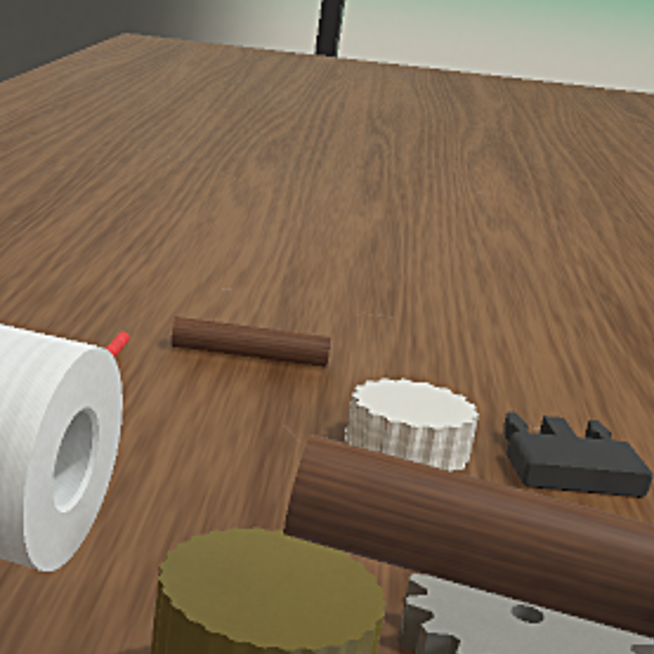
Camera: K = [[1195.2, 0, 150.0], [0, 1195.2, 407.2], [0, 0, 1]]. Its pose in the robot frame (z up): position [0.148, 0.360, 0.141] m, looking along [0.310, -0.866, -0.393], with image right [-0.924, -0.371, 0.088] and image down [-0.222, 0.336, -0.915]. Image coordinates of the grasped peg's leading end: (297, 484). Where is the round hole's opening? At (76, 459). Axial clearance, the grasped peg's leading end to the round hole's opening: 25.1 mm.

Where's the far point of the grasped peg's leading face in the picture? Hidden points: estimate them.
(301, 485)

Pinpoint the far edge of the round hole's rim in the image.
(93, 463)

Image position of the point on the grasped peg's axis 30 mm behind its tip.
(608, 569)

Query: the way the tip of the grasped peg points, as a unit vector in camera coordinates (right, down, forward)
[-0.95, -0.25, 0.20]

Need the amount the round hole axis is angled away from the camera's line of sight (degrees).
69°

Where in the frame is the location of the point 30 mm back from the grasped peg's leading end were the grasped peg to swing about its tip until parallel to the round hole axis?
(614, 564)

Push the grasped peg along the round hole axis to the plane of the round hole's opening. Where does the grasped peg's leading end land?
(68, 426)

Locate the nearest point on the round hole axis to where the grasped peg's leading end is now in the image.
(298, 517)

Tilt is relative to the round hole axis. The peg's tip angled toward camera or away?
toward

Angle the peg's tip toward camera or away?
away

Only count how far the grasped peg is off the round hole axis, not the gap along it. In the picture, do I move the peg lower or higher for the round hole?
Move it lower in the picture.

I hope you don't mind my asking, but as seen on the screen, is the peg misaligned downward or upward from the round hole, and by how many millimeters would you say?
Upward, 3.2 mm

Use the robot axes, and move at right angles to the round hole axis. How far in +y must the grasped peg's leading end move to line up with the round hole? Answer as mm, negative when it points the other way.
-2.7

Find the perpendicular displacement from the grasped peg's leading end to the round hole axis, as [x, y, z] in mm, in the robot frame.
[0.0, -2.7, -5.0]

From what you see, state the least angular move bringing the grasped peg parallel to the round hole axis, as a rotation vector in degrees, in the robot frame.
[0, 4, -5]

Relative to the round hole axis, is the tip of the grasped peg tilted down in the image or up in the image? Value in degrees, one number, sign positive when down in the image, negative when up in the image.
-1

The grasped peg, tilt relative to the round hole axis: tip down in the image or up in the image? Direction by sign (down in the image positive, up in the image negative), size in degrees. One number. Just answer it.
-1

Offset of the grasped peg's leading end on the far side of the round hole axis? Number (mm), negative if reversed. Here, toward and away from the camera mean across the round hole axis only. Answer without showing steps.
-4.7

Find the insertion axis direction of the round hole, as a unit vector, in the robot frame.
[1.00, 0.00, 0.00]

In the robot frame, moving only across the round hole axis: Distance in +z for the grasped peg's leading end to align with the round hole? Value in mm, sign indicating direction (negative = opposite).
-5.0

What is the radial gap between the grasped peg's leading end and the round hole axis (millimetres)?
5.7 mm
